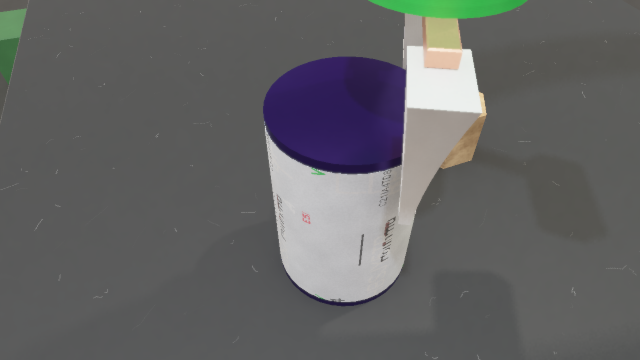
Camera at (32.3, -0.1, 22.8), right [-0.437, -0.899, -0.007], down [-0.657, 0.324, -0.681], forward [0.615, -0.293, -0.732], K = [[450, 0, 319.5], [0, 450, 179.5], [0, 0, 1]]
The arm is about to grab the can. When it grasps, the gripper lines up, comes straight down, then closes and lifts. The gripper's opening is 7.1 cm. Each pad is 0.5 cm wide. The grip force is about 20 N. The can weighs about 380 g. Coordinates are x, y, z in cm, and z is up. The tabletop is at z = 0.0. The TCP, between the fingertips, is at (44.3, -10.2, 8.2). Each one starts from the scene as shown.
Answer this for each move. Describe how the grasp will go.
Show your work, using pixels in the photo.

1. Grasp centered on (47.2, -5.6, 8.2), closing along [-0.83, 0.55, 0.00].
Open fingertips: (273, 203) and (300, 101)
Their height above the table: 8.2 cm
Way in: clear.
The fingers overlap it by 2.8 cm from their tips.
They meet a corner or a slope.
That's too steep for friction to hold.
Answer: It slips out as the fingers close.

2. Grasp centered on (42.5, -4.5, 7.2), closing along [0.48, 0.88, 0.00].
Open fingertips: (225, 236) and (394, 242)
Their height above the table: 7.2 cm
Way in: clear.
Between the pads: nothing. They close 0.5 cm to the side of it.
Answer: The fingers miss it, and close on air.
